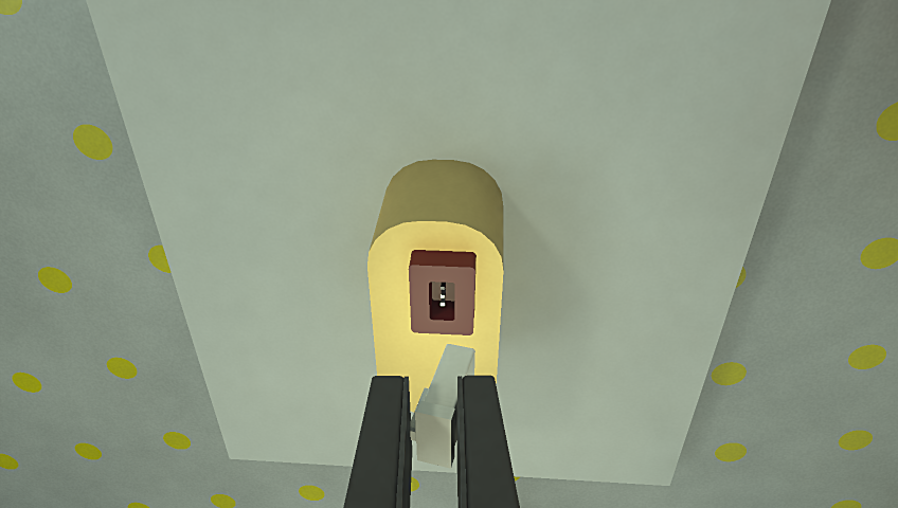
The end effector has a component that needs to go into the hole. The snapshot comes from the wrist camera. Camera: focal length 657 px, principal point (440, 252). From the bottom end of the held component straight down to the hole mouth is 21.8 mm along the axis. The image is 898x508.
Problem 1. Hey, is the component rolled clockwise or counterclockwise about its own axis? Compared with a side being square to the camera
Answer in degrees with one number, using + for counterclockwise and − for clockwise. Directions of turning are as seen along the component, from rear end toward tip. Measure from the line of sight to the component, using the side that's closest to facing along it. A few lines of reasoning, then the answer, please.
Across its tip, its midline runs from (446, 362) to (475, 368)
Square to the camera, that would run from (447, 360) to (474, 371)
So it's rolled about 13° counterclockwise
Answer: 13

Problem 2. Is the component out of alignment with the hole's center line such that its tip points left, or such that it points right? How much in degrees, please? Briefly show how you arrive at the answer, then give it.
Tip at (460, 365)
10 mm back along its center line: (442, 415)
If it were straight, that would be at (457, 416)
The difference has a component of 14.5 px left
At about 7.04 px/mm, that's 14.5 / 7.04 = 2.1 mm
Its rear end leans asin(2.1 / 10) = 12° that way, so its tip points right
Answer: 12° right

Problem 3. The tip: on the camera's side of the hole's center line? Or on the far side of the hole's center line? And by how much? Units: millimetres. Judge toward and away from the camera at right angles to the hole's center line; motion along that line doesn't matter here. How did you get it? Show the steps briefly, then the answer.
Tip at (460, 365), hole at (441, 301)
Gap along the axis ≈ 21.8 mm
Pushed straight in, it lands at (467, 278)
Its miss has a component of 25.6 px towards the camera
Scale that way ≈ 4.21 px/mm
Offset = 25.6 / 4.21 = 6.1 mm
Answer: 6.1 mm to the camera's side

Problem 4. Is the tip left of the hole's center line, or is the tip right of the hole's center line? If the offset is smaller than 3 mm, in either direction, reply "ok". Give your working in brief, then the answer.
Tip at (460, 365), hole at (441, 301)
Gap along the axis ≈ 21.8 mm
Pushed straight in, it lands at (467, 278)
Its miss has a component of 22.7 px right
Scale that way ≈ 5.45 px/mm
Offset = 22.7 / 5.45 = 4.2 mm
Answer: Right
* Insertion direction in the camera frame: [0.08, -0.59, 0.81]
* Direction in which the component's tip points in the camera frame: [0.28, -0.57, 0.77]
